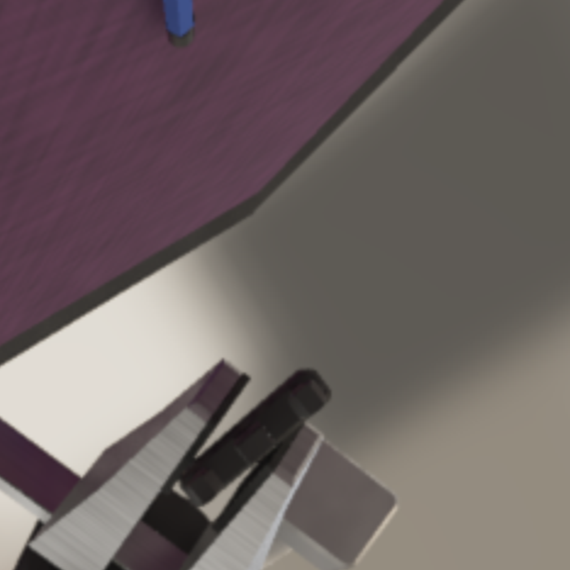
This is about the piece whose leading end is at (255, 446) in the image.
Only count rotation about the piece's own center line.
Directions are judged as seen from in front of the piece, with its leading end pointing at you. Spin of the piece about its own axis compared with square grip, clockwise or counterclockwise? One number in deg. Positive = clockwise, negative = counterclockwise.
14
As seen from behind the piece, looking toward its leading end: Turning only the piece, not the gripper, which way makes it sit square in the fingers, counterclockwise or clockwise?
clockwise
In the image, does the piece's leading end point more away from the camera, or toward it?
toward
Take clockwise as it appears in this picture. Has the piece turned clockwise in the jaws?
yes
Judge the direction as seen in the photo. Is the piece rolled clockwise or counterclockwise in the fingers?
clockwise
